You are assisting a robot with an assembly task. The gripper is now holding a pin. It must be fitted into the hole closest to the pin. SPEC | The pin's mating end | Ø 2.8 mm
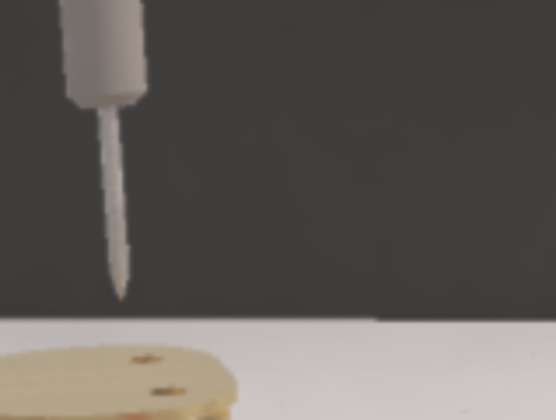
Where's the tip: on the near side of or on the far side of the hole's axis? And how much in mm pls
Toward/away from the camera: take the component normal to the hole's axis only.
Unclear from this view: probably between 3.0 mm to the near side and 8.0 mm to the far side. I'd look again from closer, or from another side.

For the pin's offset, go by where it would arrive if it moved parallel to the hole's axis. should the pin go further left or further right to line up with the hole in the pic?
further right

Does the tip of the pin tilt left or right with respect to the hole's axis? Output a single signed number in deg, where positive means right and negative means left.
+1

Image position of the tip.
[121, 299]

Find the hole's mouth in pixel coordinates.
[145, 359]

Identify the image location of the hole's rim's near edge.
[145, 363]

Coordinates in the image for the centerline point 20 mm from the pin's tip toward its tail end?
[111, 168]

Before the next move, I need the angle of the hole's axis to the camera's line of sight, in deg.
78°

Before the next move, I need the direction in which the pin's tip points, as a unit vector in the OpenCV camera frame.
[0.07, 0.96, 0.26]

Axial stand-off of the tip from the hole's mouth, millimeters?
9.8 mm

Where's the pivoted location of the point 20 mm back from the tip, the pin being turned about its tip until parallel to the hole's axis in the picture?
[115, 167]

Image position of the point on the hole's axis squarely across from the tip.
[143, 297]

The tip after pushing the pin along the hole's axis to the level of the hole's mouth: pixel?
[123, 362]

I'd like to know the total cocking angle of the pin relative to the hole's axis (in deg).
2°
